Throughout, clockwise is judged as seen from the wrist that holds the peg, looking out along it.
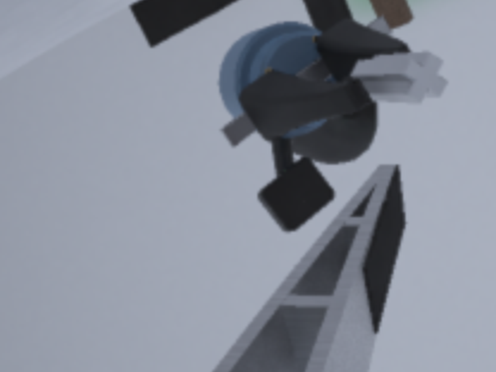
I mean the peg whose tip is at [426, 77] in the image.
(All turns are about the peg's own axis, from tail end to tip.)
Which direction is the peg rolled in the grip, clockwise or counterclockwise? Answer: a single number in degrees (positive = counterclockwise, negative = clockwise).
-28
